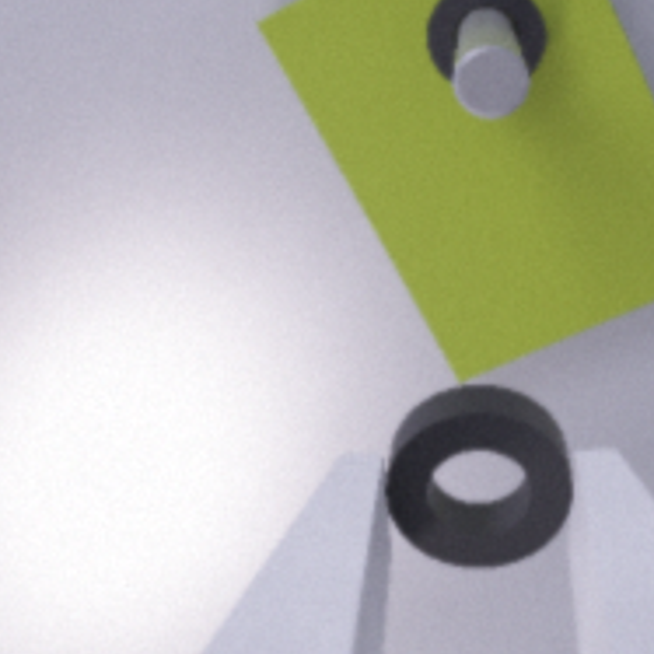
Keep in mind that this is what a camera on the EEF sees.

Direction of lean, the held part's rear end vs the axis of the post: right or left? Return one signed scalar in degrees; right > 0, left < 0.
0
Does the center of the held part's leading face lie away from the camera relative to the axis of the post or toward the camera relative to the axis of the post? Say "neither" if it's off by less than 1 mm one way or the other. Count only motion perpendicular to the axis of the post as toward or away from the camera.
away
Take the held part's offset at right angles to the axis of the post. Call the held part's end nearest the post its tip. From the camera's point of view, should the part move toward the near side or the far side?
Toward the near side.
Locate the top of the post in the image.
(491, 82)
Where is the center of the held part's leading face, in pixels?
(478, 462)
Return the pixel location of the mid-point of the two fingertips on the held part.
(479, 499)
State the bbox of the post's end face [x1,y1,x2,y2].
[458, 51, 524, 114]
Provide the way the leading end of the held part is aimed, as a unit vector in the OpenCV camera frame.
[0.02, -0.60, 0.80]
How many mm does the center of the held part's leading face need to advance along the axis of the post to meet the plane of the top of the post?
Unclear from nearly end-on: probably 21 to 35 mm. A look from the side would help.
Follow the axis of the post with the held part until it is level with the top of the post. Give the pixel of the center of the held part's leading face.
(478, 365)
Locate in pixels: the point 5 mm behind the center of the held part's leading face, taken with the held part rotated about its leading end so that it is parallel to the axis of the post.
(478, 484)
